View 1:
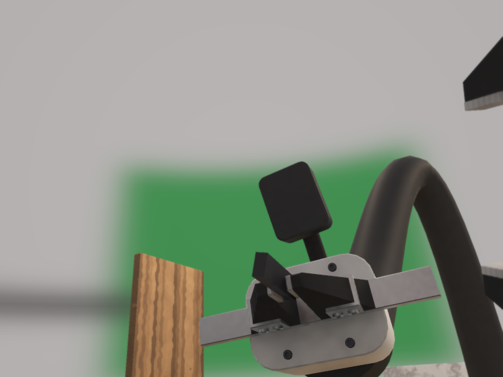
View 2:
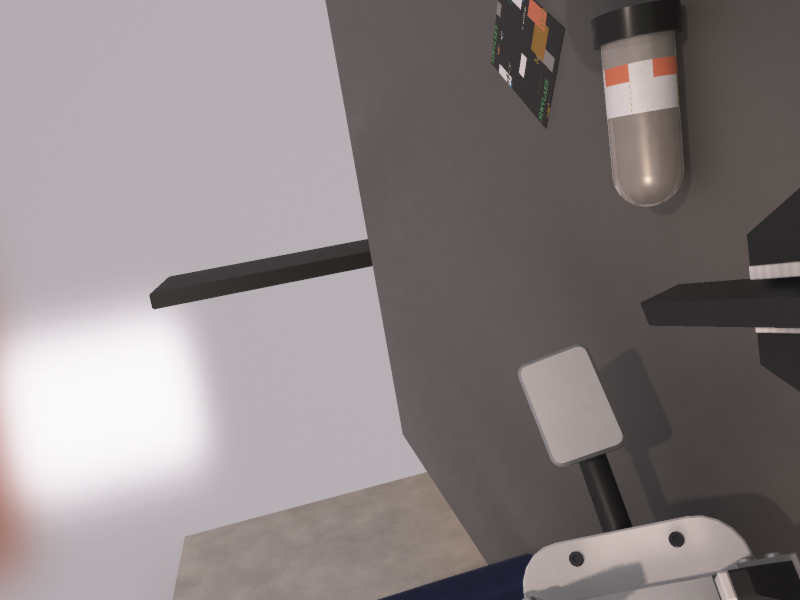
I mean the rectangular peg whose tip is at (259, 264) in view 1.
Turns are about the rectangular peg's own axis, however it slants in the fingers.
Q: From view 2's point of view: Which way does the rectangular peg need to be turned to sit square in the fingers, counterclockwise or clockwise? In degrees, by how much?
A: 17.6° clockwise

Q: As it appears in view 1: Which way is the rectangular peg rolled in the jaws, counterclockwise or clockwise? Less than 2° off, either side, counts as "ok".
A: clockwise

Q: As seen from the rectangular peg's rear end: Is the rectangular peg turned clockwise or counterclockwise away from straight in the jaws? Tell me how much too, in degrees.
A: 17.6° counterclockwise
